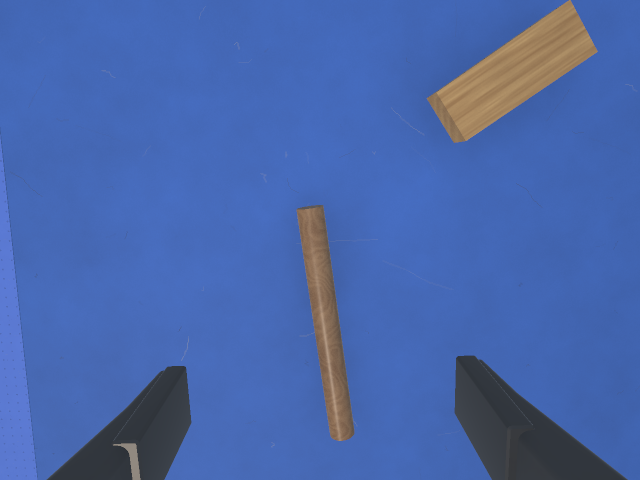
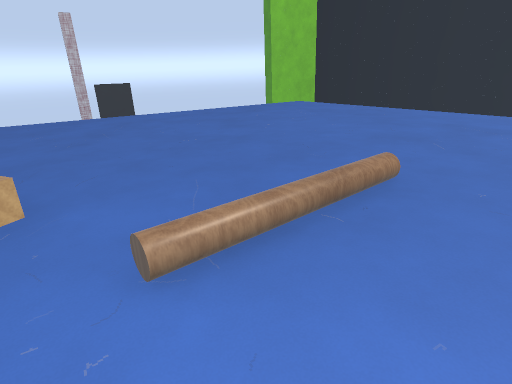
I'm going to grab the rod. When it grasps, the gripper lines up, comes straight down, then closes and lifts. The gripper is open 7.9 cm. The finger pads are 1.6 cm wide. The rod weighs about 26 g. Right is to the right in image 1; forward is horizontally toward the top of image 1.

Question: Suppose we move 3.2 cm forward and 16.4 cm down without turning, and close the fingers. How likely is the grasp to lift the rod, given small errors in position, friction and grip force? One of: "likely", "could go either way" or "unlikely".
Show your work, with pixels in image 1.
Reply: Open fingertips: (258, 217) and (376, 213)
Their height above the table: 0.8 cm
Way in: clear.
The fingers overlap it by 1.0 cm from their tips.
Width at the pads: 1.9 cm
Once gripped, the pads press on it head-on.
Weight: about 26 g
Center of mass: (326, 325), 7.8 cm horizontally from the middle of where it's gripped
The pads can hold that.
Answer: likely

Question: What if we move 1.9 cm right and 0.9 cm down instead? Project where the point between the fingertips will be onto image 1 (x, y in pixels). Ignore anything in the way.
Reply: (382, 374)

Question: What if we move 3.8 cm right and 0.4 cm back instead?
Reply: (448, 400)

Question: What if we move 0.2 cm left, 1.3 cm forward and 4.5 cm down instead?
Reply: (316, 299)

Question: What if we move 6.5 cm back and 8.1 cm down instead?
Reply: (319, 424)

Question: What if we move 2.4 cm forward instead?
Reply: (322, 312)

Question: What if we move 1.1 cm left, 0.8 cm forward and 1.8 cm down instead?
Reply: (287, 340)
